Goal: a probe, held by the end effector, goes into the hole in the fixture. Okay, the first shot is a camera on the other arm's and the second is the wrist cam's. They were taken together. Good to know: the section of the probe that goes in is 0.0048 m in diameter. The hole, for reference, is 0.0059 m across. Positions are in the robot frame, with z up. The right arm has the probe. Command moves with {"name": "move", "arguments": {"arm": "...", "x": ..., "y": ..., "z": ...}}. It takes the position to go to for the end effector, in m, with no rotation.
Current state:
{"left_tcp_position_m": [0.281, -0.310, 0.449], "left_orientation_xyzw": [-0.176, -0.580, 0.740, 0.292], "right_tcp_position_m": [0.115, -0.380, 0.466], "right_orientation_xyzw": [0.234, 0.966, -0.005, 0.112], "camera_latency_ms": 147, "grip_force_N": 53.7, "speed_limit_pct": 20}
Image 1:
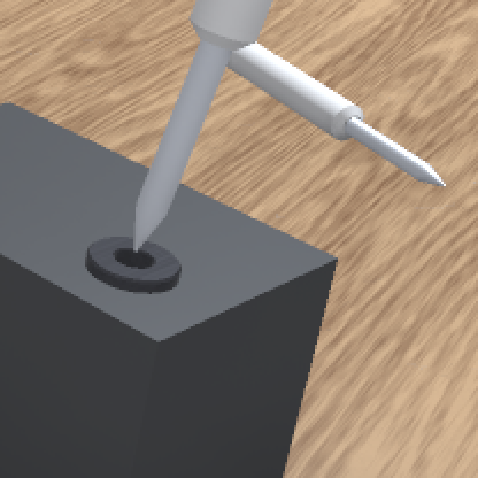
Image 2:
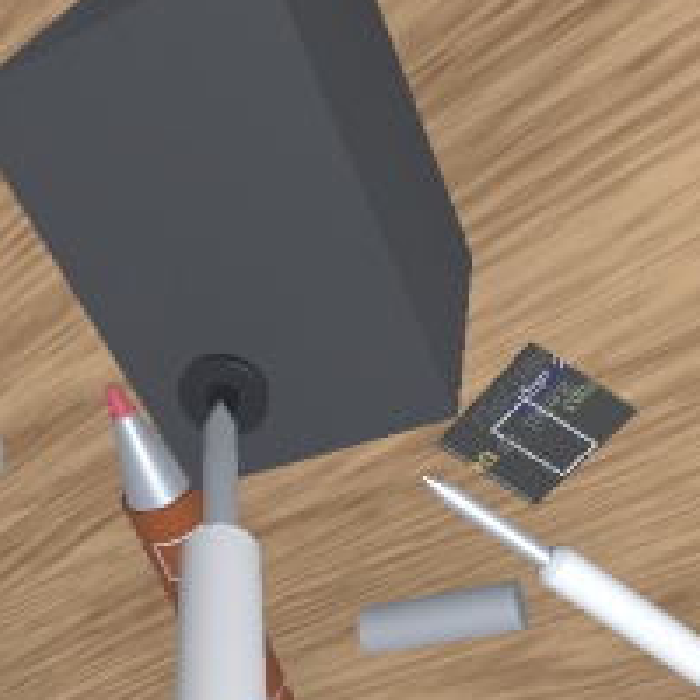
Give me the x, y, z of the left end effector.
[0.281, -0.310, 0.449]
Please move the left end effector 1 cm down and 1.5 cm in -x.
{"name": "move", "arguments": {"arm": "left", "x": 0.266, "y": -0.310, "z": 0.439}}
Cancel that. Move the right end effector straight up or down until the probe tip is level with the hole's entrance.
{"name": "move", "arguments": {"arm": "right", "x": 0.115, "y": -0.380, "z": 0.465}}
